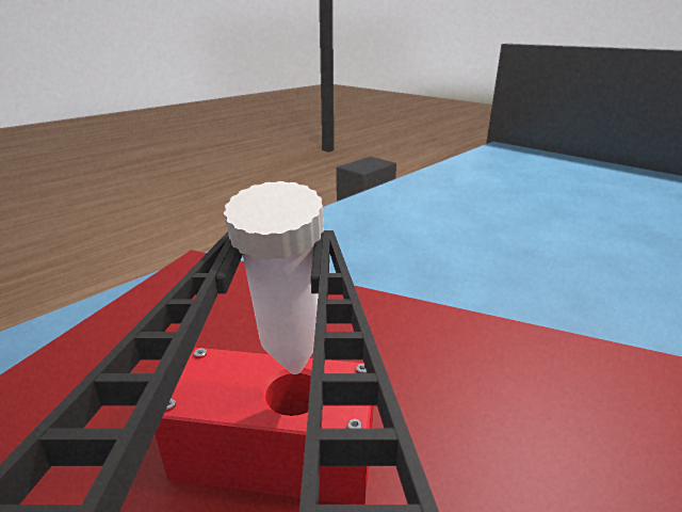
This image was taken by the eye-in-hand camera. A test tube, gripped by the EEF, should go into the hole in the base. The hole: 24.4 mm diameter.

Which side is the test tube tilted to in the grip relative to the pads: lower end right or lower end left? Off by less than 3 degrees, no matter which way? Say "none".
none
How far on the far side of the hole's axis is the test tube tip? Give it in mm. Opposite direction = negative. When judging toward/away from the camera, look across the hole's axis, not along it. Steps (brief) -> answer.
Lower end at [295, 368], hole at [293, 390]
Gap along the axis ≈ 14.8 mm
Pushed straight in, it lands at [297, 394]
Its miss has a component of 5.1 px toward the camera
Scale that way ≈ 1.75 px/mm
Offset = 5.1 / 1.75 = 2.9 mm
Answer: -2.9
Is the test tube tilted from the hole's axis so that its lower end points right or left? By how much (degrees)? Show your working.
Lower end at [295, 368]
50 mm back along its center line: [283, 276]
If it were straight, that would be at [288, 261]
The difference has a component of 6.5 px left
At about 2.9 px/mm, that's 6.5 / 2.9 = 2.2 mm
Its tail end leans asin(2.2 / 50) = 3° that way, so its lower end points right
Answer: right, 3 degrees
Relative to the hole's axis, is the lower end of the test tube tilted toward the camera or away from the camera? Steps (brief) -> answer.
If it were straight, the test tube would be seen about 48° from end-on
It's seen about 37° from end-on
Its tail end leans 48 - 37 = 11° toward the camera, so its lower end points away from the camera
Answer: away
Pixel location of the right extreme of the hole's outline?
[322, 387]
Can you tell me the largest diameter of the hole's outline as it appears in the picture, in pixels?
57 px
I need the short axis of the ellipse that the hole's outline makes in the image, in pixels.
42 px
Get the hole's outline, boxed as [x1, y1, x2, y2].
[265, 370, 322, 412]
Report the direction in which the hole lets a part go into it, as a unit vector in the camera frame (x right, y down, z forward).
[0.00, 0.89, 0.47]
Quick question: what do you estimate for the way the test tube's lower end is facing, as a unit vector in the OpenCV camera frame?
[0.02, 0.79, 0.62]
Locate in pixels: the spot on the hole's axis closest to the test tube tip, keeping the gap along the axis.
[292, 363]
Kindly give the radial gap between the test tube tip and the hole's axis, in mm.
3.2 mm
